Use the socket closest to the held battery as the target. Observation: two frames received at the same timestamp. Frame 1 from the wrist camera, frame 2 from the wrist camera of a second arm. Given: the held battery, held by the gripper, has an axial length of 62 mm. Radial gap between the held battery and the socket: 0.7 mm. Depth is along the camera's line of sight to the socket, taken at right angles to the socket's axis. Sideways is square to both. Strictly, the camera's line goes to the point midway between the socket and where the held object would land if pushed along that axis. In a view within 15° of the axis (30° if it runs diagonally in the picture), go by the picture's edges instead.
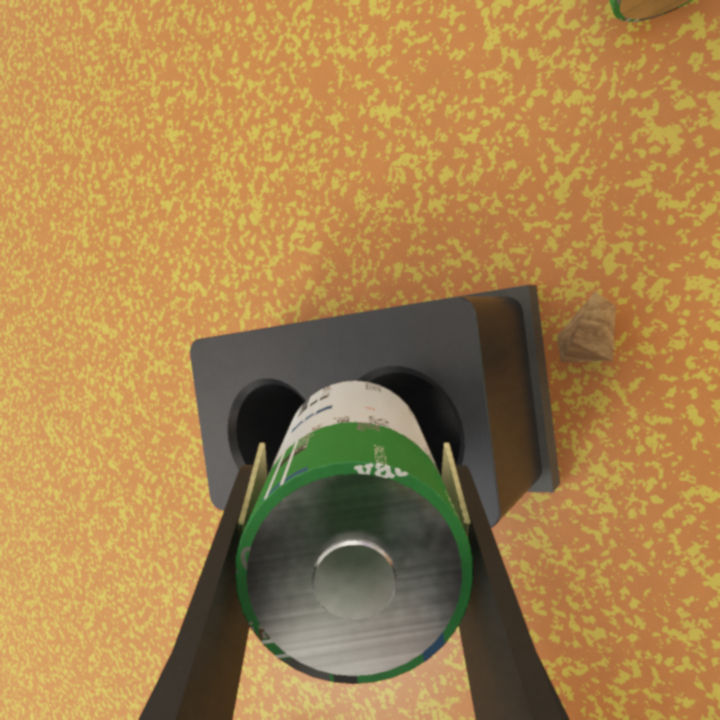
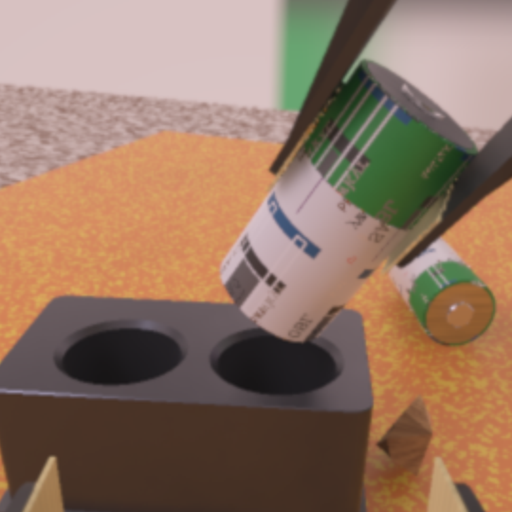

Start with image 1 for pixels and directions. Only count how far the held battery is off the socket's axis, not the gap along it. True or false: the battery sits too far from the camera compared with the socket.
True
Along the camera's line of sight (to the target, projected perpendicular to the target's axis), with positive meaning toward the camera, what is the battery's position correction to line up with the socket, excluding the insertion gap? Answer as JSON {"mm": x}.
{"mm": 1.4}
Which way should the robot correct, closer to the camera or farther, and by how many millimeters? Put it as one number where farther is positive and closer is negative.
-1.4 mm
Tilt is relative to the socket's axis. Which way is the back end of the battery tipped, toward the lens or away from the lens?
Toward the lens
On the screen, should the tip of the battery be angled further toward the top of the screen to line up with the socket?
No
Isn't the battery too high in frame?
Yes
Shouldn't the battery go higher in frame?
No
